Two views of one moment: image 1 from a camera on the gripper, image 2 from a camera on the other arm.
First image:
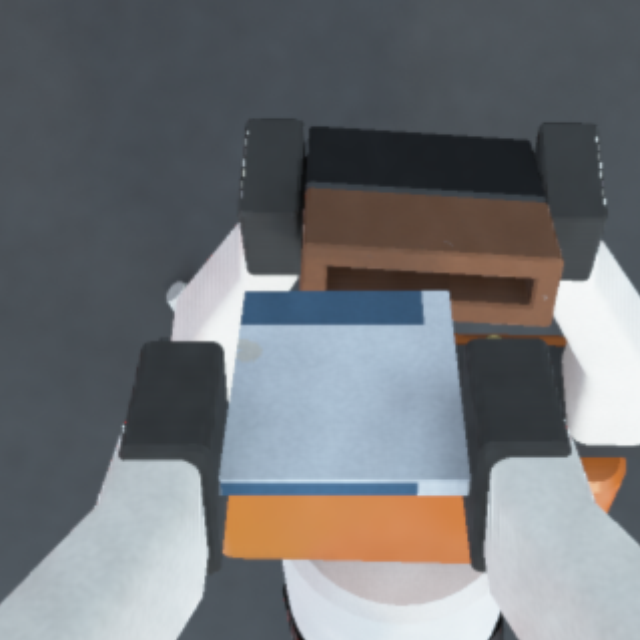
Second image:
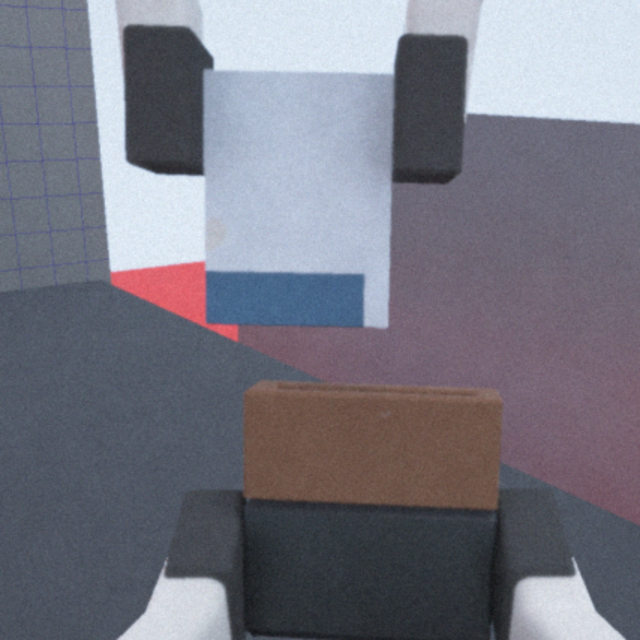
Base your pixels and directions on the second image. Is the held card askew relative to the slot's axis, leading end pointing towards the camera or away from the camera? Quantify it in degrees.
towards, 1 degree
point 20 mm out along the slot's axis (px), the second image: (379, 232)
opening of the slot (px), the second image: (374, 389)
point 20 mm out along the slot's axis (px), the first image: (440, 390)
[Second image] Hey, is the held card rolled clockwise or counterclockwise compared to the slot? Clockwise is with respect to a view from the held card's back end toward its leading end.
counterclockwise
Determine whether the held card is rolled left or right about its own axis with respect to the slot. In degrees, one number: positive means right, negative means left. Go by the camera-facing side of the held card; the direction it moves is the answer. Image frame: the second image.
5
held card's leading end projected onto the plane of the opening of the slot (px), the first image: (346, 261)
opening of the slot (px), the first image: (429, 287)
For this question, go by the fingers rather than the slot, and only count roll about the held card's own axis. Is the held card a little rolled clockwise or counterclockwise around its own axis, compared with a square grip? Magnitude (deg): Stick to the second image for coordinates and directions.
0 degrees
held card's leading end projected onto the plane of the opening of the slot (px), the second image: (296, 383)
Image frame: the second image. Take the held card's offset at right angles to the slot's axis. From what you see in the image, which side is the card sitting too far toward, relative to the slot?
The left
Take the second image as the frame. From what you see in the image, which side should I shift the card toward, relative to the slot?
The right
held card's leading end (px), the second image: (297, 325)
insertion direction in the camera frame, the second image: [-0.03, 0.99, 0.17]
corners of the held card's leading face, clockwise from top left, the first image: (244, 289), (448, 289), (447, 304), (245, 304)
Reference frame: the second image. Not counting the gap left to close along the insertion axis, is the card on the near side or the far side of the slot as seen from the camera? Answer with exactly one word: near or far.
far
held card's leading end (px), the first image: (346, 297)
